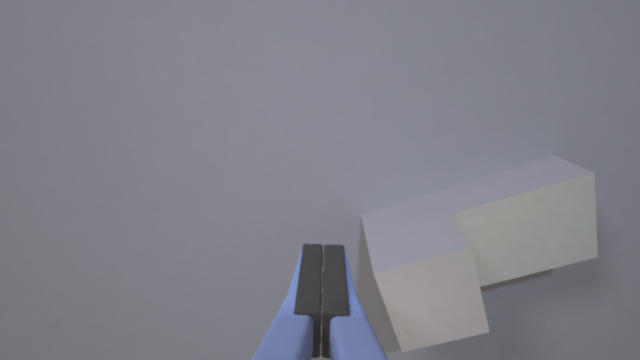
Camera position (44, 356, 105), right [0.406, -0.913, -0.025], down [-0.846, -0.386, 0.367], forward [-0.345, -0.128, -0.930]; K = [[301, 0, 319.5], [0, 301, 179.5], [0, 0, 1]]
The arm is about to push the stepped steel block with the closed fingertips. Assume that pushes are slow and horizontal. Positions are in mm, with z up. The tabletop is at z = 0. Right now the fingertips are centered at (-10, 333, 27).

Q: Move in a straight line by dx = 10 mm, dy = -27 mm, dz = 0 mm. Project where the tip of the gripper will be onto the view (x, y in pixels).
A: (413, 268)

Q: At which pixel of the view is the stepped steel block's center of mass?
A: (459, 247)

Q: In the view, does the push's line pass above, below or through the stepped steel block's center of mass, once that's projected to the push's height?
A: Through it

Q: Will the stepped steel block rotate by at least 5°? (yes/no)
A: no

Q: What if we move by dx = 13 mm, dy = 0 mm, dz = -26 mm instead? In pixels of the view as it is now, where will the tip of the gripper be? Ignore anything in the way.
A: (338, 194)
